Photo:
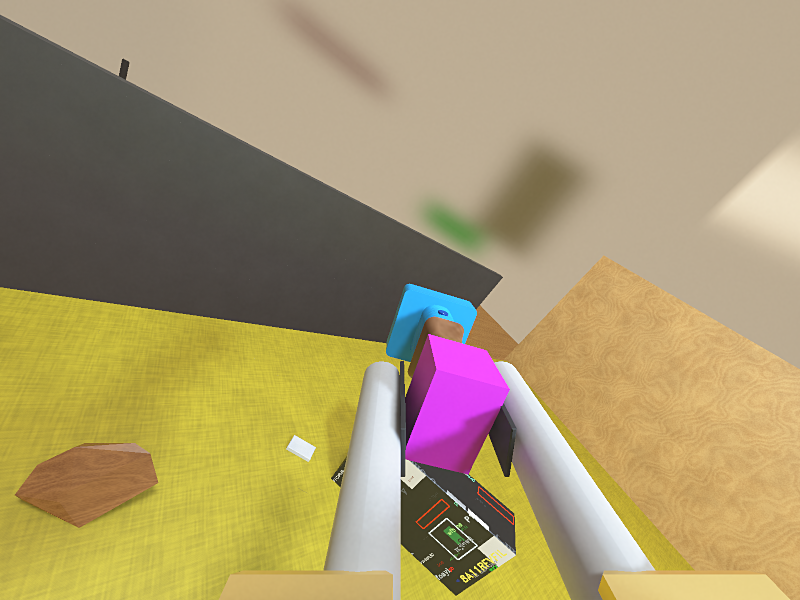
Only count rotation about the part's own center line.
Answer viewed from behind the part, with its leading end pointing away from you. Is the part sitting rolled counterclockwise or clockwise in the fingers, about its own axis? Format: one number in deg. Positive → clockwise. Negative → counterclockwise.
17
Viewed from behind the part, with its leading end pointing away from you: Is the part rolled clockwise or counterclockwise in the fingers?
clockwise
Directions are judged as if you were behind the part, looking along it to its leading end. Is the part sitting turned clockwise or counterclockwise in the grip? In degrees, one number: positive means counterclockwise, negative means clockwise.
-17
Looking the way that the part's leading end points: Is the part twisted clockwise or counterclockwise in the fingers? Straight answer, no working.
clockwise
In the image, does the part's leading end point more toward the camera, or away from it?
away
